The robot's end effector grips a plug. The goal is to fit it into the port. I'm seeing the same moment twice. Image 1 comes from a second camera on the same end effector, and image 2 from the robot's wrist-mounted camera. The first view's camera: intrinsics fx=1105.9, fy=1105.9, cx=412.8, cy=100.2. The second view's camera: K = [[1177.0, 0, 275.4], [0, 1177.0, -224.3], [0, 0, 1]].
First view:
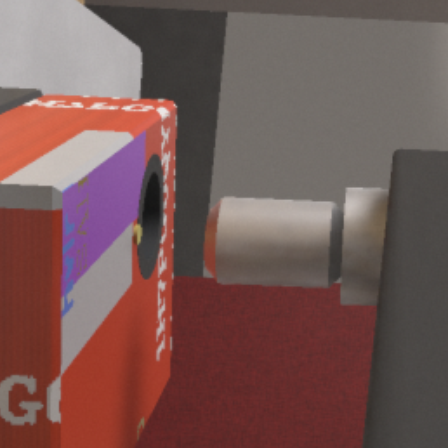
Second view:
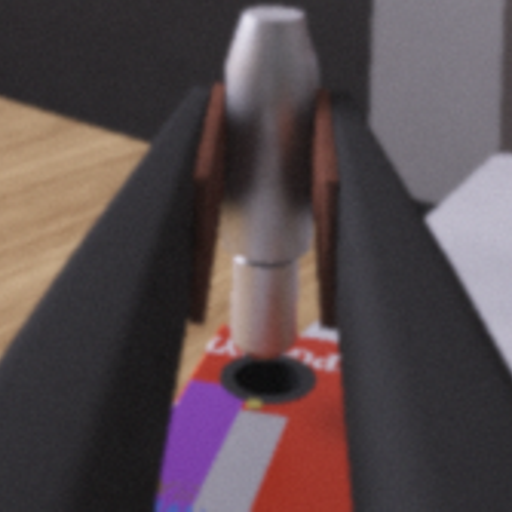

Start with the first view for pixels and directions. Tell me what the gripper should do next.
Shift the plug 2 mm up in the image and 6 mm away from the camera. Then guide it straight in.
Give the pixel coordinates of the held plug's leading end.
(209, 239)
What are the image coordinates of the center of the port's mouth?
(151, 216)
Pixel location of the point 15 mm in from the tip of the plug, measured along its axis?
(353, 245)
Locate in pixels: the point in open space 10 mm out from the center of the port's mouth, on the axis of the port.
(243, 220)
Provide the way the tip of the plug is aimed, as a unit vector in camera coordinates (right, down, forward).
[-1.00, -0.05, -0.03]
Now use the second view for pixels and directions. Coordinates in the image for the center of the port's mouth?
(267, 377)
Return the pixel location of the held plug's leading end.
(263, 347)
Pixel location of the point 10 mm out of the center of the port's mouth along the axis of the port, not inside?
(270, 306)
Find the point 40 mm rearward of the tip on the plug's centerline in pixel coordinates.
(272, 50)
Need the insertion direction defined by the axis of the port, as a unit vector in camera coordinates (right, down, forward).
[-0.03, 1.00, 0.02]
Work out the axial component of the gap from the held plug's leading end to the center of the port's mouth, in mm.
7 mm
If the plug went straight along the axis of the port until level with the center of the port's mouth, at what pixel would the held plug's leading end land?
(262, 400)
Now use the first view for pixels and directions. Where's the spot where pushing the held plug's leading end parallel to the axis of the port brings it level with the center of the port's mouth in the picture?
(138, 236)
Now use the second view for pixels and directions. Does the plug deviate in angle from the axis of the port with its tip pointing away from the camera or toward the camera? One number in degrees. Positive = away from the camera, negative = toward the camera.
0
